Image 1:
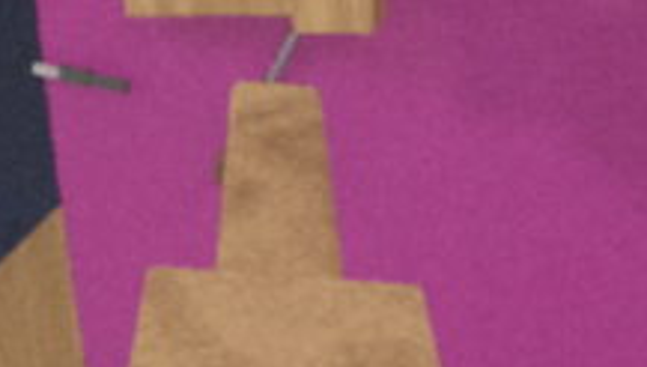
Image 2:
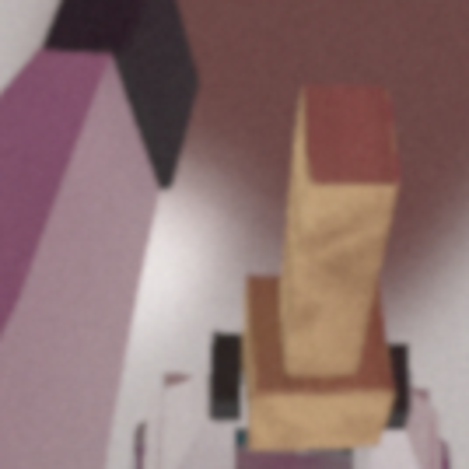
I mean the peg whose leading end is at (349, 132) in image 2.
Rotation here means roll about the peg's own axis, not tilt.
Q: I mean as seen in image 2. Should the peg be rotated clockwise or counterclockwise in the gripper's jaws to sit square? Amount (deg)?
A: clockwise, 5°
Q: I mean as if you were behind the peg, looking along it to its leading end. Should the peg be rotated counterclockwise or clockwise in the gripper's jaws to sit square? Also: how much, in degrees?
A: counterclockwise, 5°
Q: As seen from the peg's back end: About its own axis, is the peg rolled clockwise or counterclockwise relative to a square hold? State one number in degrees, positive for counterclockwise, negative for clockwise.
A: -5
